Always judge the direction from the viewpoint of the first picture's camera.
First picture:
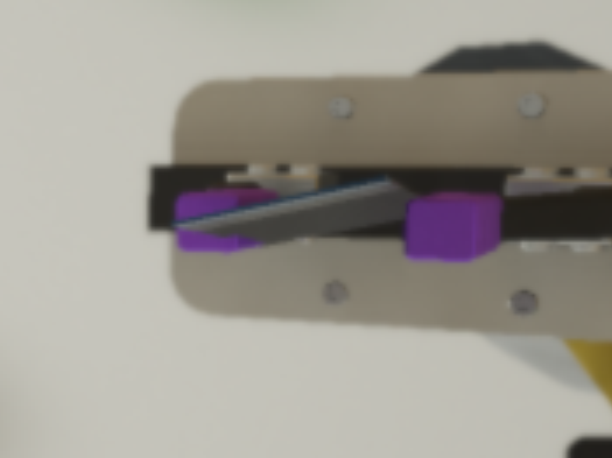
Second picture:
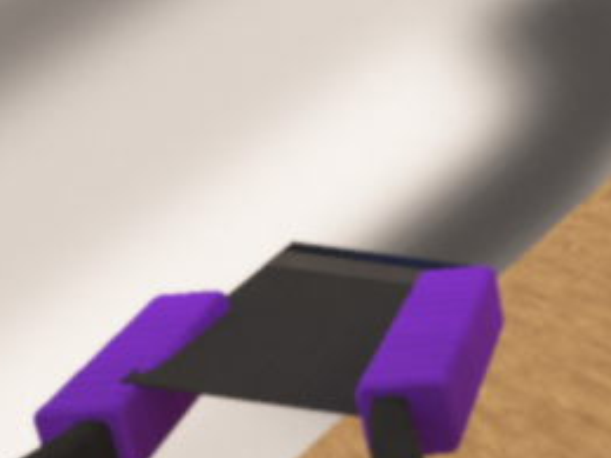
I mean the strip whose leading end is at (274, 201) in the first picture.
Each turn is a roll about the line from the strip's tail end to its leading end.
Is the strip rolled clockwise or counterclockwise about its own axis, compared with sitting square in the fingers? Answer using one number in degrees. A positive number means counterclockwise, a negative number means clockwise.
+14
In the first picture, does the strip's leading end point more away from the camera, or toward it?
toward
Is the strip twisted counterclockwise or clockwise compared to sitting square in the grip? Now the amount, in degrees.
counterclockwise, 14°
